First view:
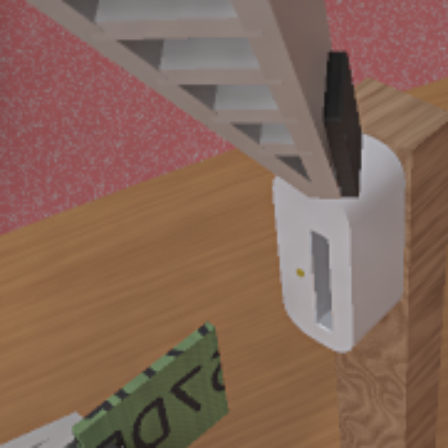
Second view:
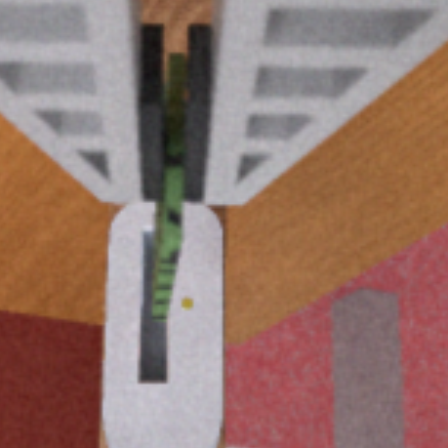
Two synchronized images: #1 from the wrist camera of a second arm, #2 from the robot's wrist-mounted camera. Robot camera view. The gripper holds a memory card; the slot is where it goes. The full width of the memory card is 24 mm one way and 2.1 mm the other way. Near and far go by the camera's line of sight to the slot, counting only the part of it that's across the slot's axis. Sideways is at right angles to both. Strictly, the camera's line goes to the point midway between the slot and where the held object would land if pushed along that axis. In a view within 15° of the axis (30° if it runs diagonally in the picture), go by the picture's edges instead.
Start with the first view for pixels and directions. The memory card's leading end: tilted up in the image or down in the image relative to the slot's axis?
down

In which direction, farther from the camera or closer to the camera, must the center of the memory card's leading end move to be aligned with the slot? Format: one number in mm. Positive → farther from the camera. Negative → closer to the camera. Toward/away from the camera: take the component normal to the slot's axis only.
0

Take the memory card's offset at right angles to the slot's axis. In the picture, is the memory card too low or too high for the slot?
It's too high in the picture.

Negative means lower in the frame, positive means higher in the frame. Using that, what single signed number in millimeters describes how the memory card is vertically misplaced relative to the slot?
+1 mm
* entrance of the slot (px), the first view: (321, 283)
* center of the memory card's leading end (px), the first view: (219, 368)
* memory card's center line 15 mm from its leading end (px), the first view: (159, 416)
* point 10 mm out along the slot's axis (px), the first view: (288, 313)
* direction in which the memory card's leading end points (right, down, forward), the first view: [0.61, -0.53, 0.59]
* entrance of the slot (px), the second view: (154, 303)
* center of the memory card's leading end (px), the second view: (161, 240)
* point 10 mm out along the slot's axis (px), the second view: (154, 282)
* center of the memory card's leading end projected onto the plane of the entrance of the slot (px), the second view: (161, 305)
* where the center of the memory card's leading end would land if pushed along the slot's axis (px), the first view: (316, 280)
